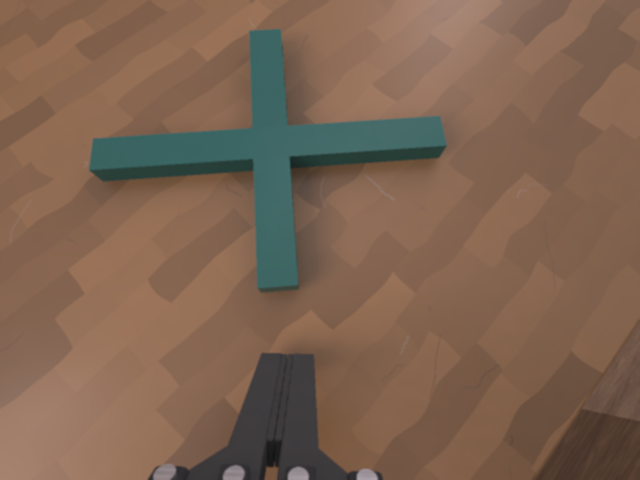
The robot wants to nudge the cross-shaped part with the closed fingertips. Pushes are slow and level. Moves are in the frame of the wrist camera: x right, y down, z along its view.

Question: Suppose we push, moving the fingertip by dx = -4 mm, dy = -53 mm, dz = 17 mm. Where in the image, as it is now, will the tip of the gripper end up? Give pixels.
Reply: [281, 220]

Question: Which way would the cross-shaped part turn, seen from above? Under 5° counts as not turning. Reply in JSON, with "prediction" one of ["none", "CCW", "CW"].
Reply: {"prediction": "none"}

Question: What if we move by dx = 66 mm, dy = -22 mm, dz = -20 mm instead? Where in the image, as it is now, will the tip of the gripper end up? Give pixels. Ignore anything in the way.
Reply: [500, 317]
